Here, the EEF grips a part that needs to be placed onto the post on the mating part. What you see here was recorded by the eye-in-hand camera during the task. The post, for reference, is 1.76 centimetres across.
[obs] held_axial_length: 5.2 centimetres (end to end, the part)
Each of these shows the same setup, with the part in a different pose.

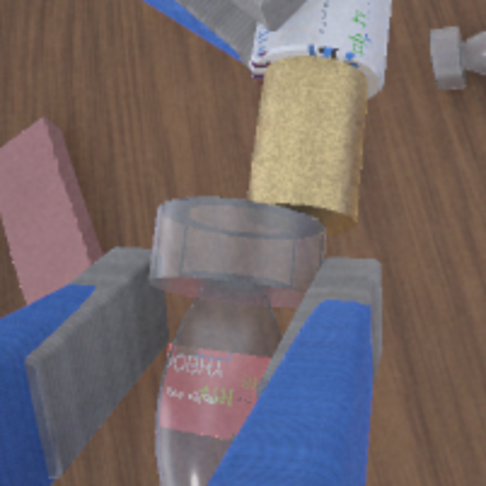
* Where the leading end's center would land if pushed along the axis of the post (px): [242, 216]

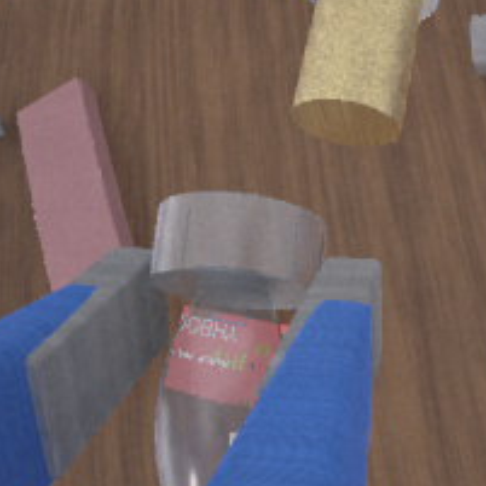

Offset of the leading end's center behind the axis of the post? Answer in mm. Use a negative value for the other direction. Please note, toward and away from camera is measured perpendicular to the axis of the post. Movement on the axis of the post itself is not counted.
8.6
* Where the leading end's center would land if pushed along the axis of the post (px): [262, 127]

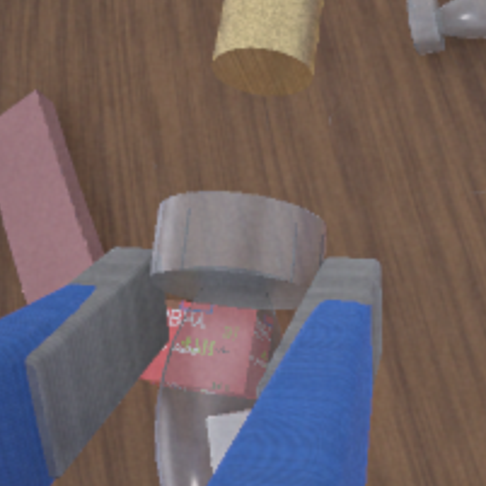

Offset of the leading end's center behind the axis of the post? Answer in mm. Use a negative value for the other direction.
0.0
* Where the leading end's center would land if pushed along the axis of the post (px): [262, 73]

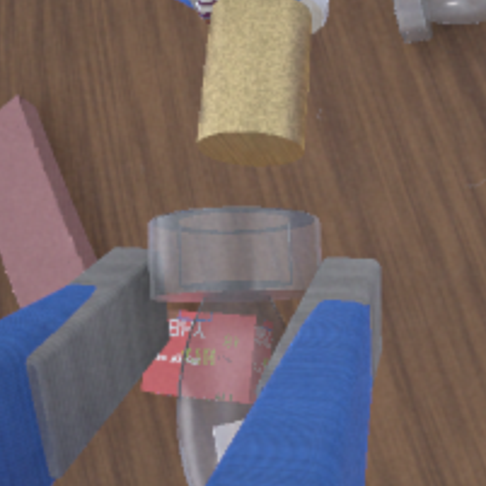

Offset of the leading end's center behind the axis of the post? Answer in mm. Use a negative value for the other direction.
-0.1
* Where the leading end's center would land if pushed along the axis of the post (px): [238, 148]
